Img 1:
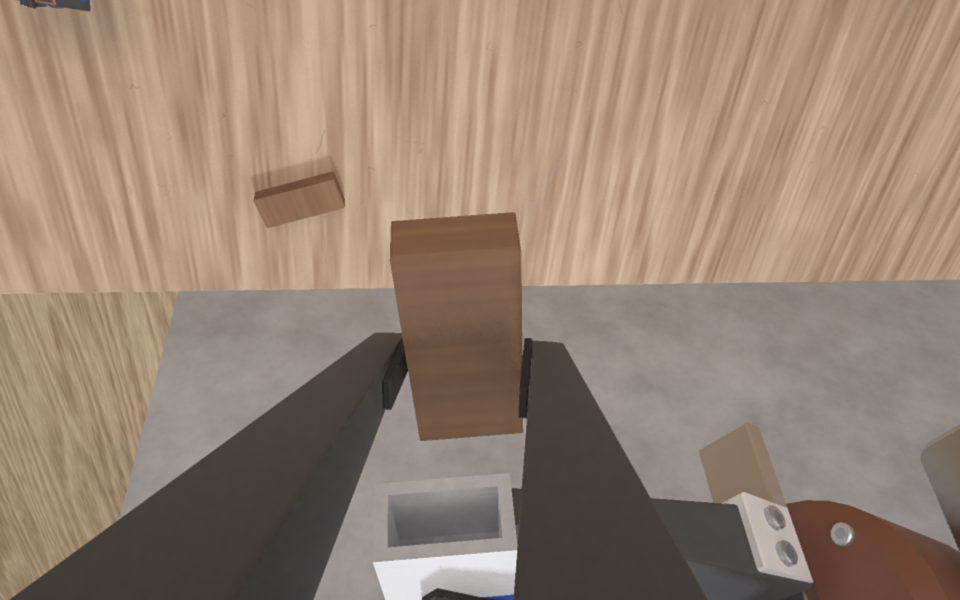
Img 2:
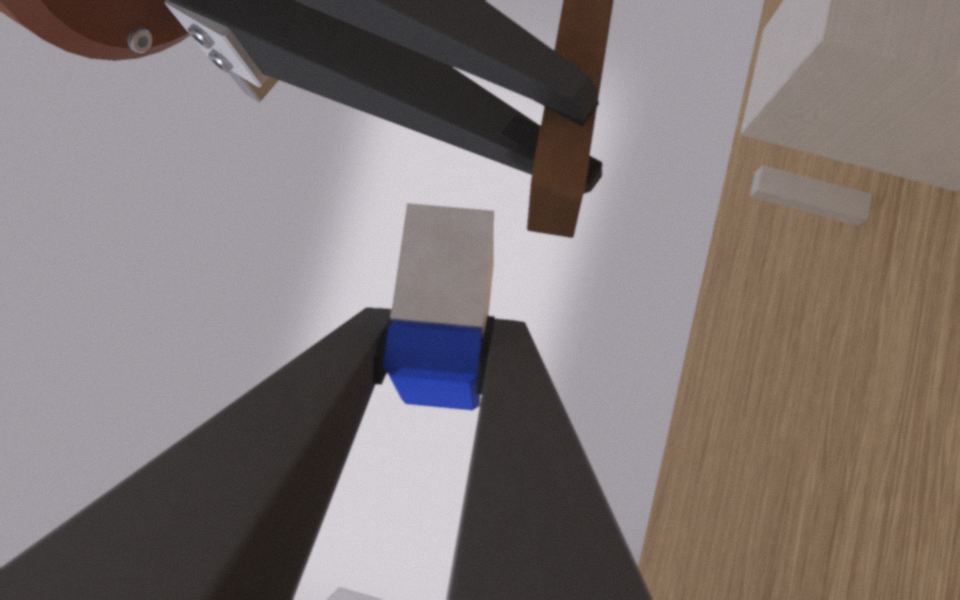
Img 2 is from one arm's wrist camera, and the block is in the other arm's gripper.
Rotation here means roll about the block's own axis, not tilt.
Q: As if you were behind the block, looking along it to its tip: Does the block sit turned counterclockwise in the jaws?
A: yes
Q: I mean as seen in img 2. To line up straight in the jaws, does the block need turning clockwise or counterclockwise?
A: counterclockwise
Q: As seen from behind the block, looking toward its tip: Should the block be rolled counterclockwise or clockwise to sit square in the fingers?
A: clockwise
